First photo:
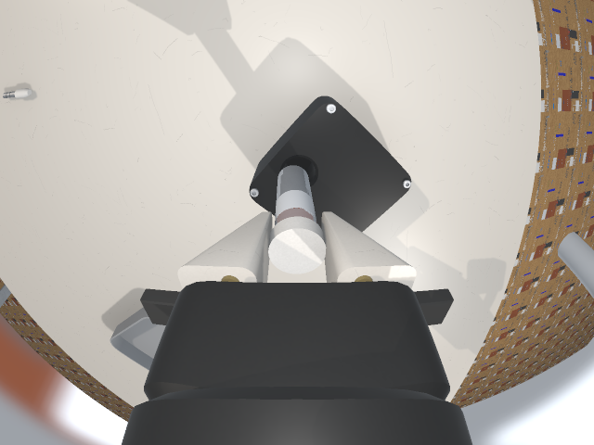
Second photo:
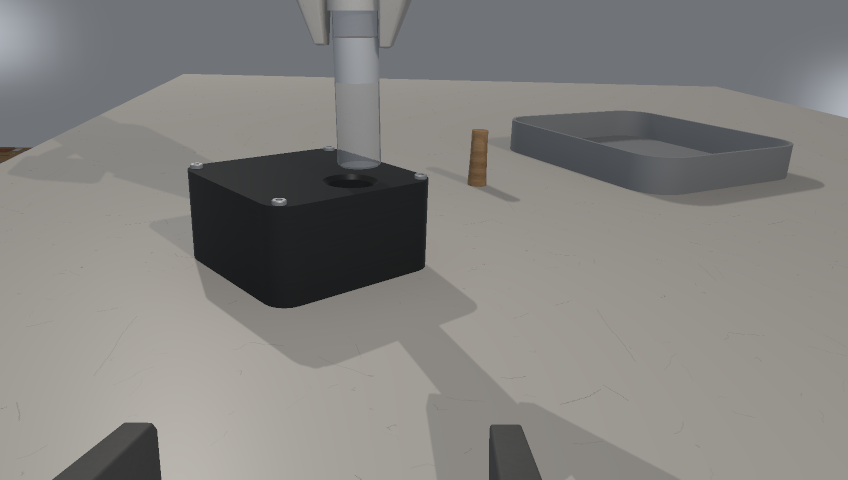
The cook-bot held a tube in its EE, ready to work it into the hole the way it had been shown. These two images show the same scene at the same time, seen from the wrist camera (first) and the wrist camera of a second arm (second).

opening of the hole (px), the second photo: [350, 180]
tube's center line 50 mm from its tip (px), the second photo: [355, 45]

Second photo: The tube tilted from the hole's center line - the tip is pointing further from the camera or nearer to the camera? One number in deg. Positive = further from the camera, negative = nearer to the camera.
-1
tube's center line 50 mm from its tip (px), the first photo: [295, 222]
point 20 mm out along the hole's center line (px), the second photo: [350, 135]
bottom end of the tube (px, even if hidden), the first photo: [293, 179]
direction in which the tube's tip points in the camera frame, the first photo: [-0.04, -0.53, 0.85]
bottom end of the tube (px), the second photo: [359, 165]

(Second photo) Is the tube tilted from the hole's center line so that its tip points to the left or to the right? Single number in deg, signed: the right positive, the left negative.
2

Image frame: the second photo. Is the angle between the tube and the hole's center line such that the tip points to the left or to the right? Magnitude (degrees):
right, 2 degrees
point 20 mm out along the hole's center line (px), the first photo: [299, 186]
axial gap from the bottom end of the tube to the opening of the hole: 7.0 mm

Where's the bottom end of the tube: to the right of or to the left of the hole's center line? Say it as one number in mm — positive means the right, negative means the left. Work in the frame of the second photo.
3.9

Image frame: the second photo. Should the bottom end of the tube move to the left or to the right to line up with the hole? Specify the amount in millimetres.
left, 3.9 mm
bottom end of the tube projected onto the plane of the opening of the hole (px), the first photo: [293, 174]
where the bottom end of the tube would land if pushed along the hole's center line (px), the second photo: [359, 180]

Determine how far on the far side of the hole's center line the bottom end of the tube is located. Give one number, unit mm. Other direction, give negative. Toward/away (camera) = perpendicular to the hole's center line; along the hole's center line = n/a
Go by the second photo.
0.2
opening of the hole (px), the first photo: [299, 173]

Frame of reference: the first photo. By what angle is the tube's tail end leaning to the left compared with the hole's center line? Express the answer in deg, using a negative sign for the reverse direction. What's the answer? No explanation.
-2

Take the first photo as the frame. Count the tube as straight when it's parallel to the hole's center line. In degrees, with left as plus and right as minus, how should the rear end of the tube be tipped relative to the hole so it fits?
+2°
